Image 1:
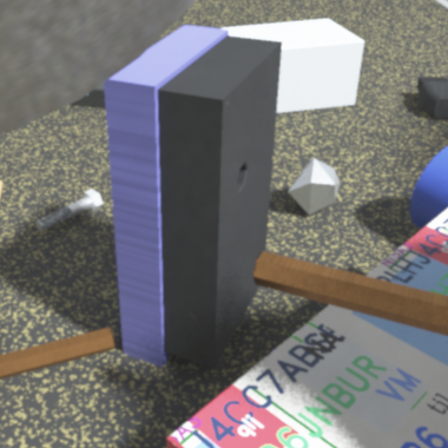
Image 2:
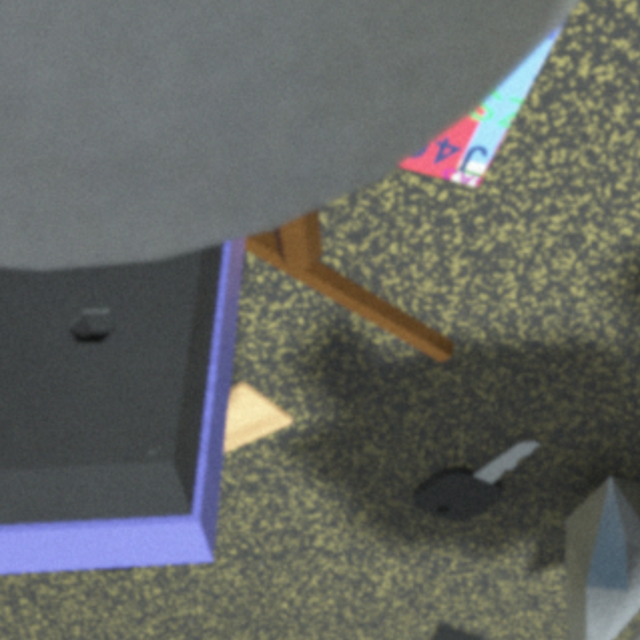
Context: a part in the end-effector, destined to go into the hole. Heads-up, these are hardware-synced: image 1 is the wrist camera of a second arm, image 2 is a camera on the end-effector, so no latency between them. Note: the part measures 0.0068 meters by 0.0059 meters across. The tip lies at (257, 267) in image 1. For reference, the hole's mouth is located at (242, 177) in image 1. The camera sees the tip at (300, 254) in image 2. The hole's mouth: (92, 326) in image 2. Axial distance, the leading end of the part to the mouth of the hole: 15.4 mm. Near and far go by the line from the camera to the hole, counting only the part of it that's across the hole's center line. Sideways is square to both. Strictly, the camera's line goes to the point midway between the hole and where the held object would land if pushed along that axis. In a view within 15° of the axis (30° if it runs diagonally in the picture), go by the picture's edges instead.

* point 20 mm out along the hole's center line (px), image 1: (322, 193)
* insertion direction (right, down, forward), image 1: [-0.89, -0.21, 0.41]
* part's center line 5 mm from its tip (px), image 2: (297, 231)
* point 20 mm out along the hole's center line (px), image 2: (57, 235)
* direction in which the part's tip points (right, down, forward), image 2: [-0.04, 0.64, 0.77]
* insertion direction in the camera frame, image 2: [-0.04, 0.65, 0.76]
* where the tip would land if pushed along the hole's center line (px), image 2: (310, 322)
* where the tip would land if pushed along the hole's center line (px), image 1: (186, 248)

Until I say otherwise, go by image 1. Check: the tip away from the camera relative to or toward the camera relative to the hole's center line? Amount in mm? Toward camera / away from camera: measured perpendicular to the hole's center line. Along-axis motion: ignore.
toward, 29 mm

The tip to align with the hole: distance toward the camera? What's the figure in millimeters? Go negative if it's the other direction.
-29

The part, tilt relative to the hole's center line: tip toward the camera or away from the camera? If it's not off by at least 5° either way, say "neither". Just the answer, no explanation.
neither
